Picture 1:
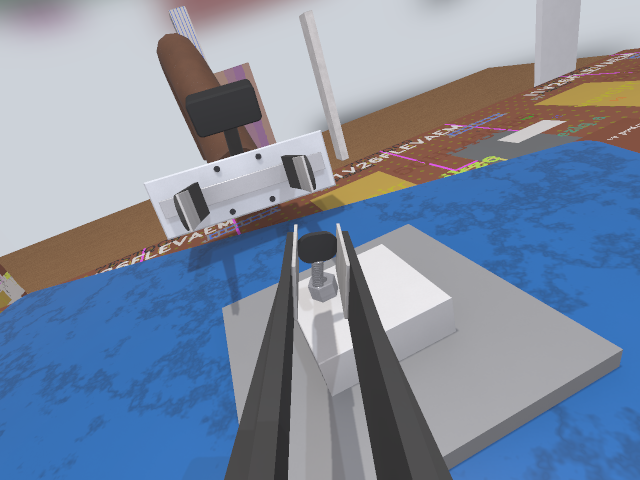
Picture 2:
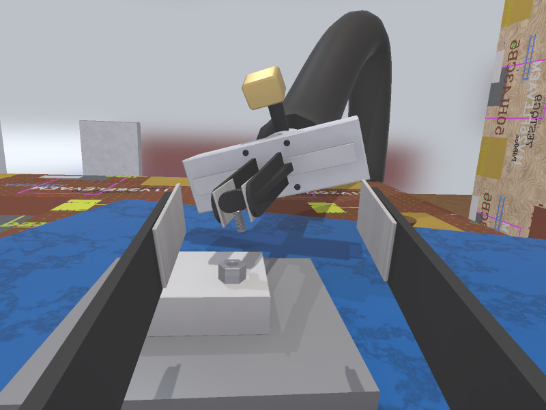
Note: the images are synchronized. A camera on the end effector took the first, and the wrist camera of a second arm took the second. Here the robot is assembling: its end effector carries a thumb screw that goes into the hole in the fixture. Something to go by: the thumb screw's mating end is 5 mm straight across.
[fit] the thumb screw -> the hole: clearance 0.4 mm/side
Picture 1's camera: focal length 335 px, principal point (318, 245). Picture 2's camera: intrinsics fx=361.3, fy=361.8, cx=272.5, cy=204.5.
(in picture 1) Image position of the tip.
(317, 284)
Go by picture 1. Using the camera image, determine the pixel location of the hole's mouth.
(320, 279)
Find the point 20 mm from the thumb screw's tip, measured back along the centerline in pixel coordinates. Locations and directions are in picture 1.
(317, 239)
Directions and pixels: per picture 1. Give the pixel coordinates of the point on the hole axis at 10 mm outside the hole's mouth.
(314, 262)
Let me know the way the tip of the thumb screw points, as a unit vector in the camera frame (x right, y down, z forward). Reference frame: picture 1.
[0.01, 0.90, 0.43]
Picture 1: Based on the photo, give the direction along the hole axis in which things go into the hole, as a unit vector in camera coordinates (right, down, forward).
[0.28, 0.83, 0.48]
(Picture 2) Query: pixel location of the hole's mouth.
(232, 263)
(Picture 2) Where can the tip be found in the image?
(242, 230)
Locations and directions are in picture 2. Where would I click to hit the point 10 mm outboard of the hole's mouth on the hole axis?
(232, 244)
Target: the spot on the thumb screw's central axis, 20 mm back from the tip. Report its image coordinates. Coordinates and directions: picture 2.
(232, 195)
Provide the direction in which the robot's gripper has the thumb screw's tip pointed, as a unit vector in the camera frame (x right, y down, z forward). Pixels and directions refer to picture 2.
[0.25, 0.94, 0.23]
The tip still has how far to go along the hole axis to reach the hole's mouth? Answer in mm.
11.4 mm
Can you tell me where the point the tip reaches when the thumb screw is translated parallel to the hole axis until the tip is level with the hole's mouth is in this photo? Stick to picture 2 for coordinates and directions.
(241, 250)
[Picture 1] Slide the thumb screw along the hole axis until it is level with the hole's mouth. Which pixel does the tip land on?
(325, 305)
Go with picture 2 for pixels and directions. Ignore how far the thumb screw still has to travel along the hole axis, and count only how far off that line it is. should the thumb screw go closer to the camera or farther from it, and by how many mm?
closer to the camera, 19.0 mm
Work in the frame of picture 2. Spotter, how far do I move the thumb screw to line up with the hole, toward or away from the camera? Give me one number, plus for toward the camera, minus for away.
+19.0 mm
